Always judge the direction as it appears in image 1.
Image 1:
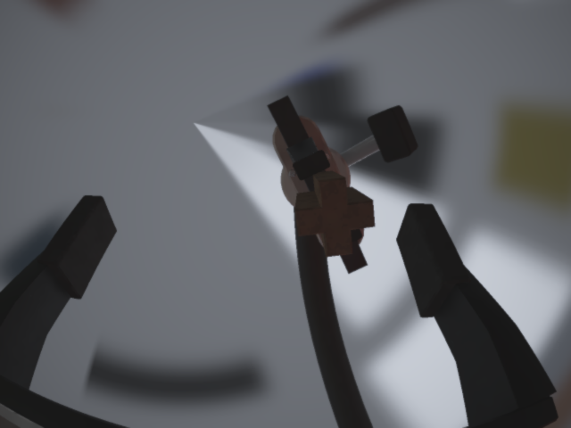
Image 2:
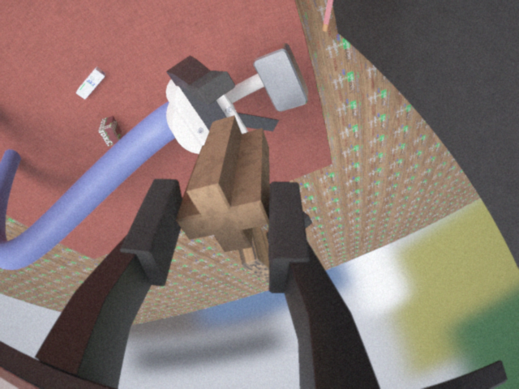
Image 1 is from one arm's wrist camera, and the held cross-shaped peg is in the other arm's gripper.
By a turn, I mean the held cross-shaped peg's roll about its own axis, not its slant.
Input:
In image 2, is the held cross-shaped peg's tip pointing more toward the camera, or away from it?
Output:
away

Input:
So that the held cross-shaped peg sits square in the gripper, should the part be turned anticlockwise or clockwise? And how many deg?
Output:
anticlockwise, 19°

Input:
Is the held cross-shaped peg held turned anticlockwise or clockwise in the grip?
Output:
clockwise
